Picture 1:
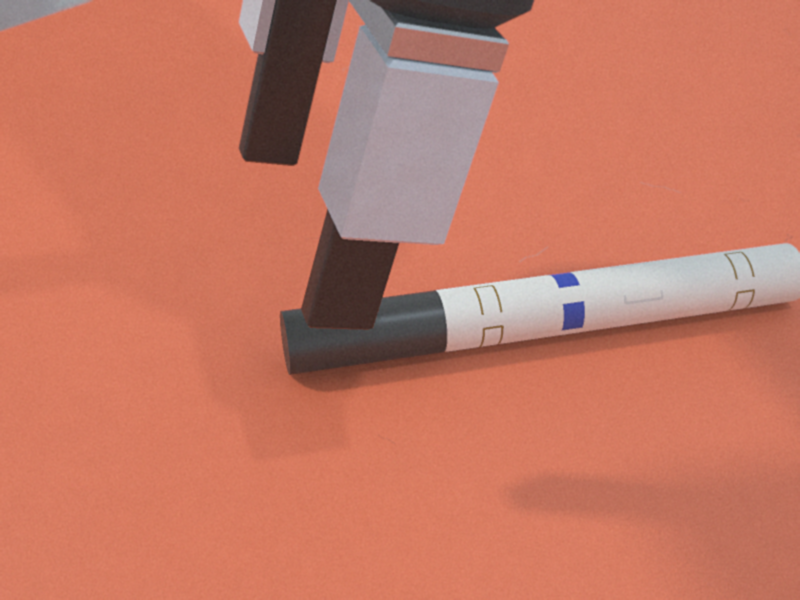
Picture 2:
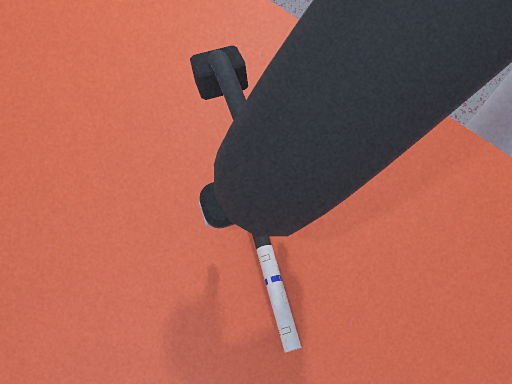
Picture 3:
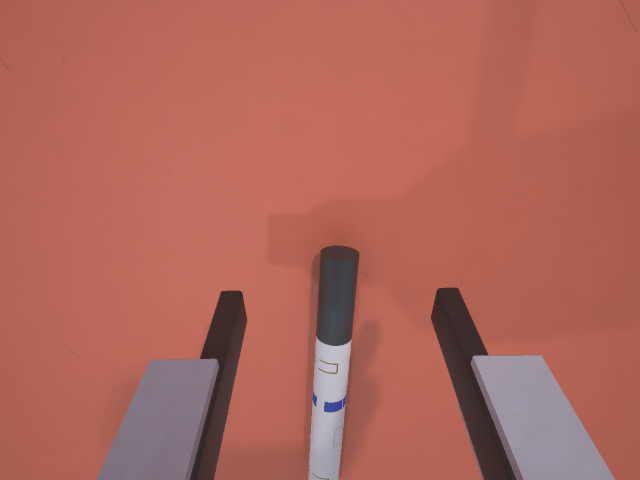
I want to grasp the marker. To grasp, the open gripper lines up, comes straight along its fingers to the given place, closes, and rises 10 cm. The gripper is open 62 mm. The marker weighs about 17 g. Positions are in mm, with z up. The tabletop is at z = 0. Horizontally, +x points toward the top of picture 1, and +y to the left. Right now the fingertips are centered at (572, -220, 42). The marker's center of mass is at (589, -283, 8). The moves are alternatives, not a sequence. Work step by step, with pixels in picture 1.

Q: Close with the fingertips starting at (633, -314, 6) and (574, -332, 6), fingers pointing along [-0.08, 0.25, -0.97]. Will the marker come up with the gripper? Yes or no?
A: Open fingertips: (635, 222) and (748, 352)
Their height above the table: 6 mm
Way in: clear.
The fingers overlap it by 12 mm from their tips.
Width at the pads: 15 mm
Once gripped, the pads press on it head-on.
Weight: about 17 g
Center of mass: (547, 306)
The pads can hold that.
Answer: Yes

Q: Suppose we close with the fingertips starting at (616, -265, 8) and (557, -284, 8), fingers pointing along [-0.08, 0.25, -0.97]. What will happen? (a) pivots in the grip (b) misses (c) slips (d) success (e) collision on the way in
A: Open fingertips: (474, 248) and (564, 390)
Their height above the table: 8 mm
Way in: clear.
The fingers overlap it by 11 mm from their tips.
Width at the pads: 16 mm
Once gripped, the pads press on it about 5° from head-on.
Weight: about 17 g
Center of mass: (547, 306)
The pads can hold that.
Answer: d
